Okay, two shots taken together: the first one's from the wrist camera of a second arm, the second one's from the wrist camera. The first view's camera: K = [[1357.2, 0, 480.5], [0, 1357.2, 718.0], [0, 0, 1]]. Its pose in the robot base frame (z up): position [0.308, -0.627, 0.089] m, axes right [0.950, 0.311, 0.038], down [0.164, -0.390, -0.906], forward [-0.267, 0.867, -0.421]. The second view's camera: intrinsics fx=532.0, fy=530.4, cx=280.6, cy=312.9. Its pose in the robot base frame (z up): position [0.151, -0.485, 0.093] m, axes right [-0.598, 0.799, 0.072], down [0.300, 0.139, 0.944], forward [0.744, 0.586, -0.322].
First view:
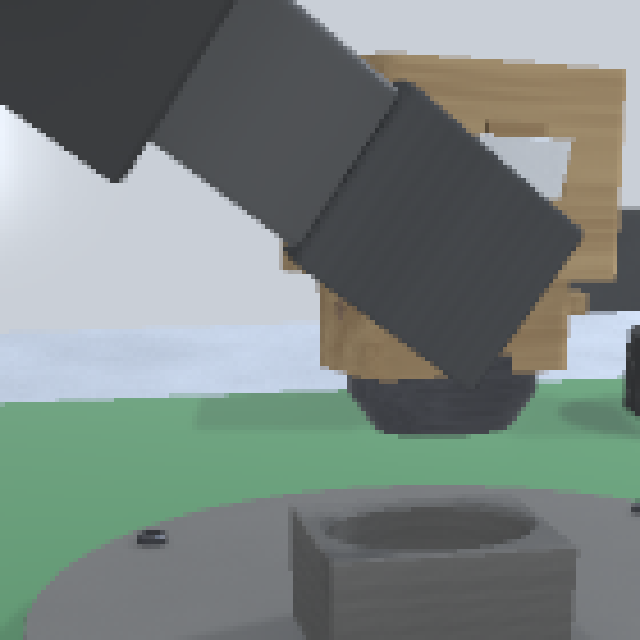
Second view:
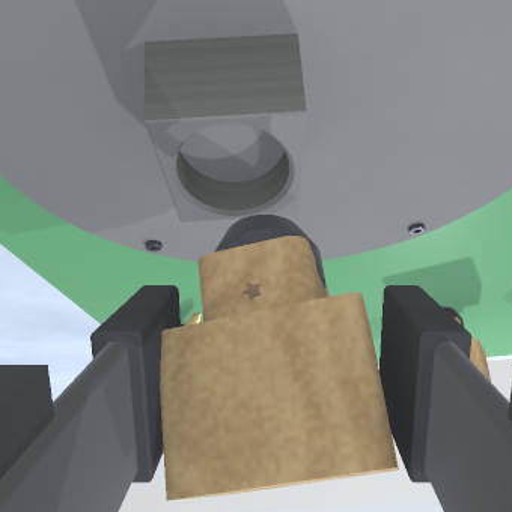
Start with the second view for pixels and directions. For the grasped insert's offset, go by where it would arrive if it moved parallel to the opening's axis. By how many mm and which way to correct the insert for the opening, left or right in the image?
5.9 mm left
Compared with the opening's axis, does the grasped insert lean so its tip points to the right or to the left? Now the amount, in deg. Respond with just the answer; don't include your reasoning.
left, 4 deg
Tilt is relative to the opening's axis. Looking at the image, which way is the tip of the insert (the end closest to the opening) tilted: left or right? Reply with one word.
left
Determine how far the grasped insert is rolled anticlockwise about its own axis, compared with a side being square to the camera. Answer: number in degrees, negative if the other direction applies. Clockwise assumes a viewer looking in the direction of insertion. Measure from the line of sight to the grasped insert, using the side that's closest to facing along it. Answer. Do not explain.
11
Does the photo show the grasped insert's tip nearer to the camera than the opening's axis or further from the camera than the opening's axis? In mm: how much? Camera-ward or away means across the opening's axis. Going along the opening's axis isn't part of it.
further, 3.8 mm
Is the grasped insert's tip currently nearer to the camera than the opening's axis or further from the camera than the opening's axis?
further
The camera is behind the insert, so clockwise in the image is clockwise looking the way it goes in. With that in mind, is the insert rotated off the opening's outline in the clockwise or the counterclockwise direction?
It's rotated off in the counterclockwise direction.
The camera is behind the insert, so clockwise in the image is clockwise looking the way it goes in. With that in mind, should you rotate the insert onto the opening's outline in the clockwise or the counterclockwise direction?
Rotate it in the clockwise direction.
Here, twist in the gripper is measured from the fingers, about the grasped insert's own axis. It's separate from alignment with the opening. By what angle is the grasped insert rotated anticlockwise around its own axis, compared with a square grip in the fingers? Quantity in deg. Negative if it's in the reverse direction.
13
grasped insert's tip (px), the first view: (444, 426)
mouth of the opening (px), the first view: (429, 524)
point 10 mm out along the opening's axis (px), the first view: (430, 463)
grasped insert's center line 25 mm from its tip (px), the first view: (445, 263)
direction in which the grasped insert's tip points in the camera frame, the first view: [-0.02, 0.93, 0.37]
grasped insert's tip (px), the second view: (264, 239)
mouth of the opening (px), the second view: (234, 176)
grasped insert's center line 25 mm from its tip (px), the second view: (279, 347)
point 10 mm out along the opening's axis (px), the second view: (236, 215)
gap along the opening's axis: 14.2 mm
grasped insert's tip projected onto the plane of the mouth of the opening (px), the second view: (260, 184)
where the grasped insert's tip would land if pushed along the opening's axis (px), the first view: (441, 512)
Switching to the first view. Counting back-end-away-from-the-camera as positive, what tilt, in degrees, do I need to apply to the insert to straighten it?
-3 degrees
